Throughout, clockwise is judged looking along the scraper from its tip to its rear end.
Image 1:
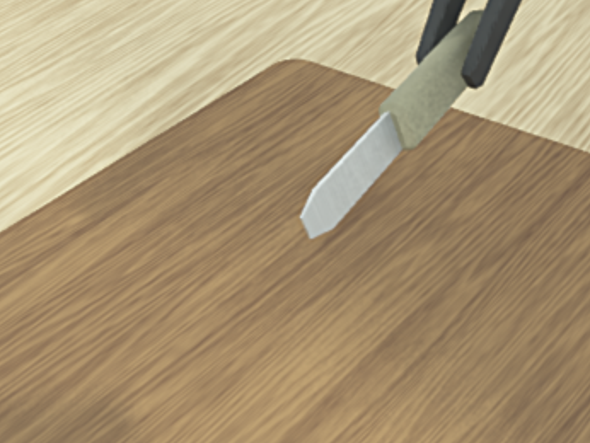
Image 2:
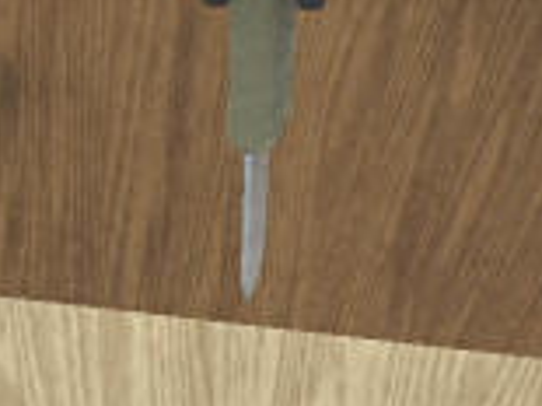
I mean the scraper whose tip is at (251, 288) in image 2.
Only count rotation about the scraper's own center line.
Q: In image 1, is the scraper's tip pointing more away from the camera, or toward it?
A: Toward

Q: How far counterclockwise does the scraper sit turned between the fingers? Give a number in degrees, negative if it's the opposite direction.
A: 17
